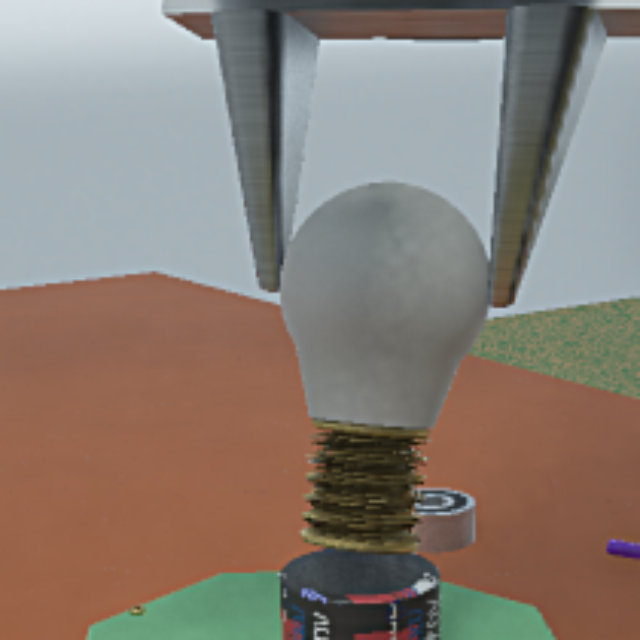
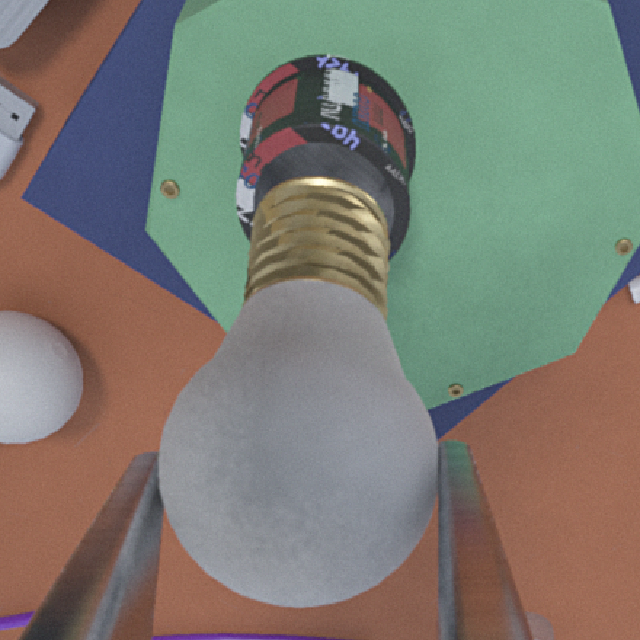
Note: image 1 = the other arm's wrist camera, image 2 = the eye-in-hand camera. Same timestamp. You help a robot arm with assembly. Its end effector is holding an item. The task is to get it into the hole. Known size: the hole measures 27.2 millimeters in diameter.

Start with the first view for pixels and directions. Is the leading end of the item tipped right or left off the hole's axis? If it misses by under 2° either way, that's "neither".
Left
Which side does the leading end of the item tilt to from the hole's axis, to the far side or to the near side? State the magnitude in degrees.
12° to the near side
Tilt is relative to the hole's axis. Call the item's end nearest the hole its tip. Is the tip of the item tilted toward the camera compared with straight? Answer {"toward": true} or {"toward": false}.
{"toward": true}
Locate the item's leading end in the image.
[358, 545]
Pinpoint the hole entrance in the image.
[359, 572]
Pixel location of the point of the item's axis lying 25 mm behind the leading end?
[370, 427]
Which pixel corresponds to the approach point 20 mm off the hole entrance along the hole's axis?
[357, 481]
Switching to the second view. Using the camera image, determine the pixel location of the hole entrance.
[324, 211]
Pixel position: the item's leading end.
[322, 226]
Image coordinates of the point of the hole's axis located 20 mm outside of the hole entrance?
[319, 266]
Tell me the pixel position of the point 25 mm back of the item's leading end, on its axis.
[314, 328]
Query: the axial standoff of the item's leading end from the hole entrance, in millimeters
6.1
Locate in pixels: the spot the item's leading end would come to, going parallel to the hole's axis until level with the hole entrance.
[324, 211]
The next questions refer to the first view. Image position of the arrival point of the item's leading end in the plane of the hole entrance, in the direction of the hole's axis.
[359, 572]
